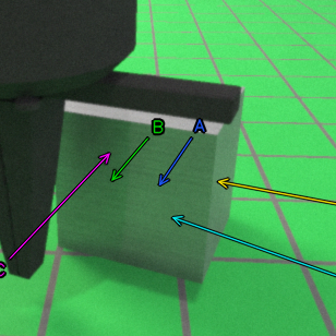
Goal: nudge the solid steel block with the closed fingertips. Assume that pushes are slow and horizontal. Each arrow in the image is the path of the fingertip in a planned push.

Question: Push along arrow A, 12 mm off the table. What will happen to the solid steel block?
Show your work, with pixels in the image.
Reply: The push goes from (191, 138) to (159, 184).
In the image, it goes mostly down.
The center of mass is at (150, 168). Projected to the push's height, it's at (148, 201).
The push's line passes through the center of mass.
Pushing down, through the center of mass, slides it with almost no turn.
Answer: It slides along with almost no turn.
